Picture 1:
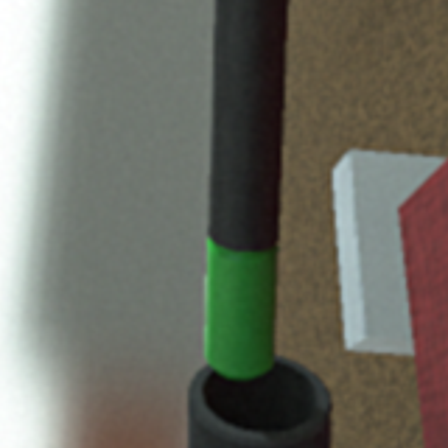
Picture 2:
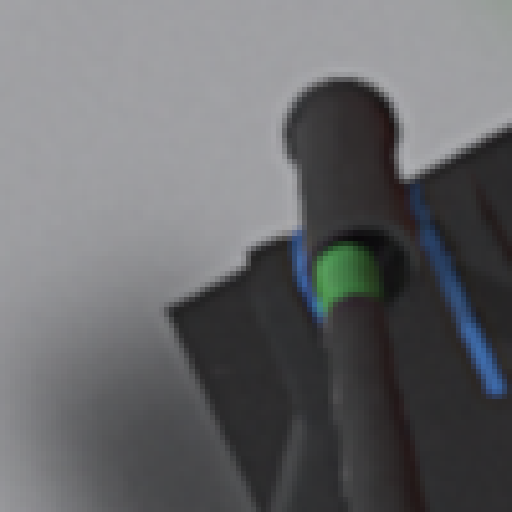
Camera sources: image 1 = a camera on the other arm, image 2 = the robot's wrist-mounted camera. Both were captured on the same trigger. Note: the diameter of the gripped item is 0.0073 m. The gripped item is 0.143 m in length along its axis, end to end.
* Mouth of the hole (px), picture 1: (259, 393)
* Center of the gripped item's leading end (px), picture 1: (239, 363)
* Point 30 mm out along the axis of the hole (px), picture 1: (265, 113)
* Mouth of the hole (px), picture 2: (364, 271)
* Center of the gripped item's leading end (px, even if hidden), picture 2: (345, 270)
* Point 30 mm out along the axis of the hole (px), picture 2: (384, 388)
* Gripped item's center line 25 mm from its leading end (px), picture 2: (361, 362)
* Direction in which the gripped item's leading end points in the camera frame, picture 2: [-0.08, -0.32, 0.95]
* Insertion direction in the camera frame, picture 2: [-0.07, -0.34, 0.94]
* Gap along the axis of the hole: 2 mm
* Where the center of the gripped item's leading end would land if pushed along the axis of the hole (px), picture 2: (344, 263)
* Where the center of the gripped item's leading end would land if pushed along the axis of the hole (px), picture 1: (238, 381)

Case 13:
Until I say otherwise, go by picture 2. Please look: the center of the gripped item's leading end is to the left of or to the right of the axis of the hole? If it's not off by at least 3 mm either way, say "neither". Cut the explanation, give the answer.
neither

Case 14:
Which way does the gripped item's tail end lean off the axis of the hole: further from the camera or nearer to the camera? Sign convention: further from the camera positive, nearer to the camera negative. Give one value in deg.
-1

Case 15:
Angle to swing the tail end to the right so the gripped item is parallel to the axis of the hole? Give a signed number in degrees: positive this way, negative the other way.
-1

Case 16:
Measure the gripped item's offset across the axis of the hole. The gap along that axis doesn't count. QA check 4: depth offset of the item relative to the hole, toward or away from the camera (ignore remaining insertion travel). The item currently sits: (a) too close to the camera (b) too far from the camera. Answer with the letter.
a

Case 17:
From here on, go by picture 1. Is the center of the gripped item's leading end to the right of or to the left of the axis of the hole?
Left

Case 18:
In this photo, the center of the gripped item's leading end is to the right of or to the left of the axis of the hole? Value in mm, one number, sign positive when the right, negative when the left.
-2

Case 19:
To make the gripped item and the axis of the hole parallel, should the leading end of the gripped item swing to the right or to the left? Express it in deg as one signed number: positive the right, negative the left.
+1
